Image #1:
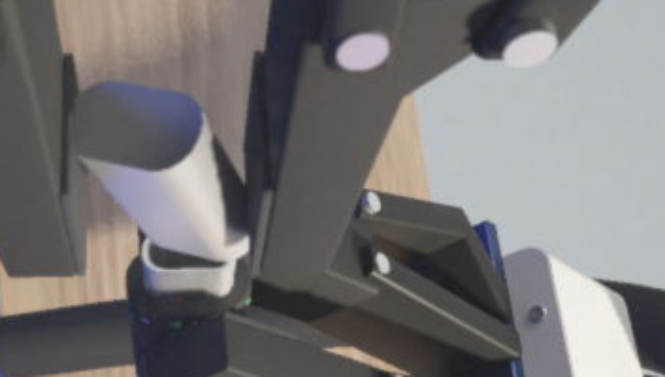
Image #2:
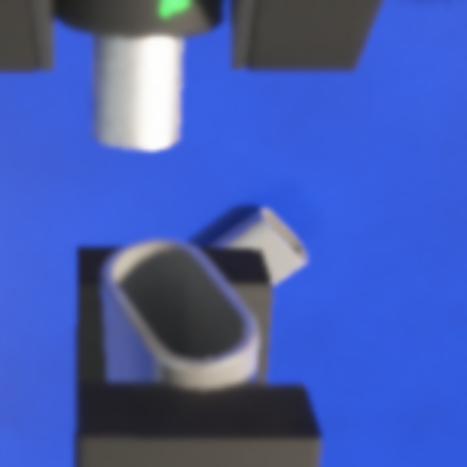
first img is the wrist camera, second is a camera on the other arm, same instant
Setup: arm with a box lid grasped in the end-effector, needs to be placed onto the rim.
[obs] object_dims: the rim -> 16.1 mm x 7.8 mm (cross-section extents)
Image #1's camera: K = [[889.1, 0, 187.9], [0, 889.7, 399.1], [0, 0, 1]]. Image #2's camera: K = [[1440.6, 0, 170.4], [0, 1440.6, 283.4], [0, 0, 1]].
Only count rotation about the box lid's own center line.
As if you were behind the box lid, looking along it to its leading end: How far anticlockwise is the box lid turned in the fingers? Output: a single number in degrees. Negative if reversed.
-24
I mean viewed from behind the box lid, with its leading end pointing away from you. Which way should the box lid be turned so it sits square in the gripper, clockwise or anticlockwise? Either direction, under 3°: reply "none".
Anticlockwise
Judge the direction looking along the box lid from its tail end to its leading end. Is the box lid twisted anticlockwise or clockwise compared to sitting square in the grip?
Clockwise
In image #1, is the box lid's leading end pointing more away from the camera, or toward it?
Away
